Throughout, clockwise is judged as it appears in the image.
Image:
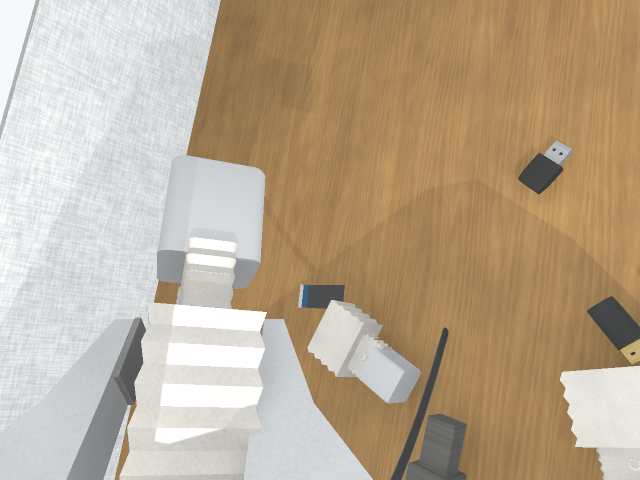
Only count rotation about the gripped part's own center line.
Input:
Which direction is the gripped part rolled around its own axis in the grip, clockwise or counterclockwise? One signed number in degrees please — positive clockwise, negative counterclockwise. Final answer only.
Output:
+18

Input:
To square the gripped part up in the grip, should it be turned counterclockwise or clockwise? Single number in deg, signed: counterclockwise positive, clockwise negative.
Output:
+18
